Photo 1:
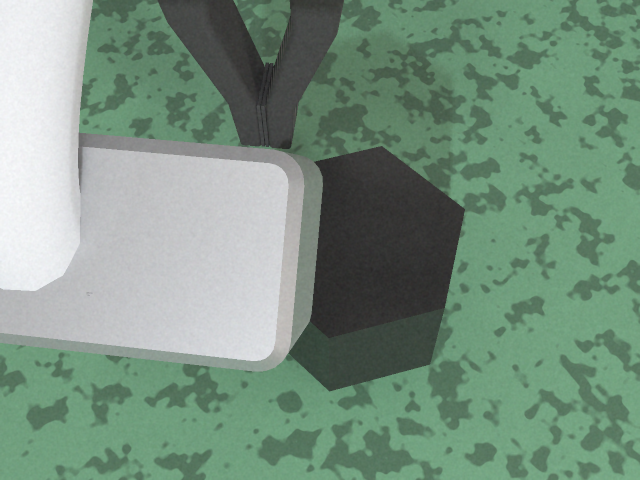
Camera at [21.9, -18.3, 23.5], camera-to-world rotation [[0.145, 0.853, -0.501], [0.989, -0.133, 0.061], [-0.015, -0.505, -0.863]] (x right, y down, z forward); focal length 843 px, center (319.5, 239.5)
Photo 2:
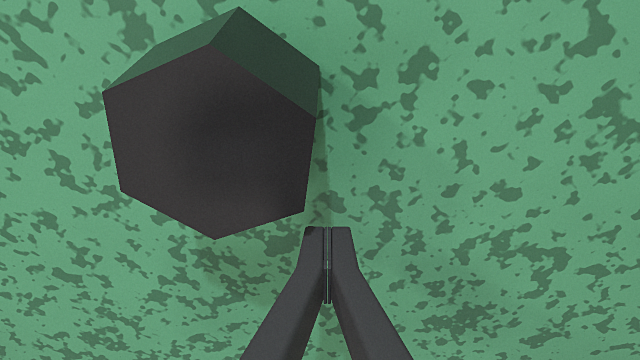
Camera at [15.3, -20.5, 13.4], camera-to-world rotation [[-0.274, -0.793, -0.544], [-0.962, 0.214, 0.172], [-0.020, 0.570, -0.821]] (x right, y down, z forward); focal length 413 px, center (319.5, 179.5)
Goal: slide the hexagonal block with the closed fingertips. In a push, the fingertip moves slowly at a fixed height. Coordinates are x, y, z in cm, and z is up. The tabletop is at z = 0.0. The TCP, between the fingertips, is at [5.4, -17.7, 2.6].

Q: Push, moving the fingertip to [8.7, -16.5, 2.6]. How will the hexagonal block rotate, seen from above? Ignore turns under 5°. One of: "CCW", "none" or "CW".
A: none

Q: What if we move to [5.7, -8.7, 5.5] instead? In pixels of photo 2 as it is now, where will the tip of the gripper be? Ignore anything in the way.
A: [62, 351]

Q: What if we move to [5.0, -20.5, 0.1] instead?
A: [396, 194]

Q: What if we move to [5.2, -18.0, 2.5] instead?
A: [335, 245]

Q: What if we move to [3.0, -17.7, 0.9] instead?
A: [342, 255]
